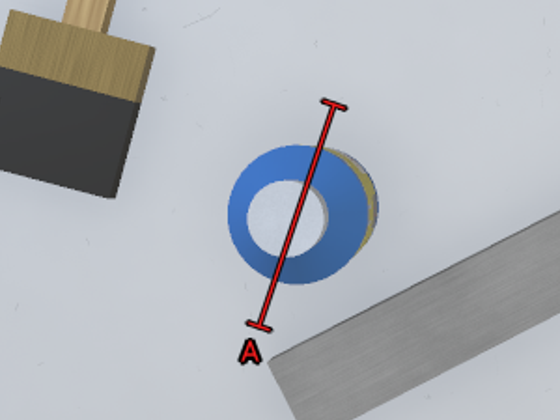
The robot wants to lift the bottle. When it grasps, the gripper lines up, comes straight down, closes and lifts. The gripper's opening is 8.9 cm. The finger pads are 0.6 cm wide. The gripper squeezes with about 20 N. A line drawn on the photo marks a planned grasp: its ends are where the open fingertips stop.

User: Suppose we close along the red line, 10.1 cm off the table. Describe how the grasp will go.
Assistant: It's held firmly, and lifts cleanly.
